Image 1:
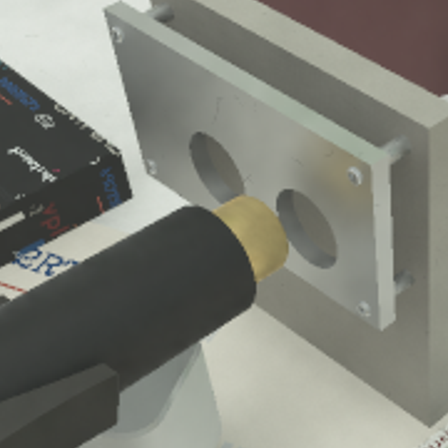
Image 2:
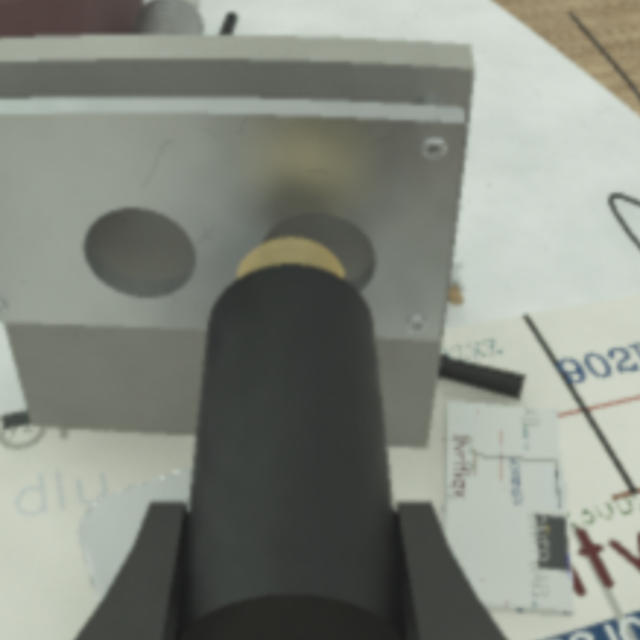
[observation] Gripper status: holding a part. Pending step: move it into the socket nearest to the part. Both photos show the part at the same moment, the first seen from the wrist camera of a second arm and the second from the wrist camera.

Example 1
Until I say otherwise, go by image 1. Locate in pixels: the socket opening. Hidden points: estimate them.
(306, 229)
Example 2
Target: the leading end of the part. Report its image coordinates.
(260, 231)
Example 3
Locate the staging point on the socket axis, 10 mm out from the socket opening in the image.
(279, 247)
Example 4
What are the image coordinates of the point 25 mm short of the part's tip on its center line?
(190, 273)
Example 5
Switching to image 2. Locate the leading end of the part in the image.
(290, 282)
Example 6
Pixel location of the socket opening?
(317, 260)
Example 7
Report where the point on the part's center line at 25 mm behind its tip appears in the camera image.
(290, 360)
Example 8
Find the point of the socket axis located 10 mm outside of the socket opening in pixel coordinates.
(314, 291)
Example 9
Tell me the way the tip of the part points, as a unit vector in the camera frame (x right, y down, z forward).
[0.02, -0.65, 0.76]
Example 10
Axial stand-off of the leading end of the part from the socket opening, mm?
11.9 mm
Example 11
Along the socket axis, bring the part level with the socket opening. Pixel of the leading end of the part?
(295, 245)
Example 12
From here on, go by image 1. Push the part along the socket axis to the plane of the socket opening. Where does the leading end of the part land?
(293, 211)
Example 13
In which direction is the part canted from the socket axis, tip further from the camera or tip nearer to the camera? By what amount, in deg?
7.5 deg further
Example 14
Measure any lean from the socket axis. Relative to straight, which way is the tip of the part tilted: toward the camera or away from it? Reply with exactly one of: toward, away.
away
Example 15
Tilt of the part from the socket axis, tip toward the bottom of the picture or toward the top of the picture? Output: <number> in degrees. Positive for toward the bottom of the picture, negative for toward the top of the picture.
1.2
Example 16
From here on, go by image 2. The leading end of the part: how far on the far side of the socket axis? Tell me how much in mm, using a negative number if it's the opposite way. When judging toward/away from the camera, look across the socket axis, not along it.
-3.4
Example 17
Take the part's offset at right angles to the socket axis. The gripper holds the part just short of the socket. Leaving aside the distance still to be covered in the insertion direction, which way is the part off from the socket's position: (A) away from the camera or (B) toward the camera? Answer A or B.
B
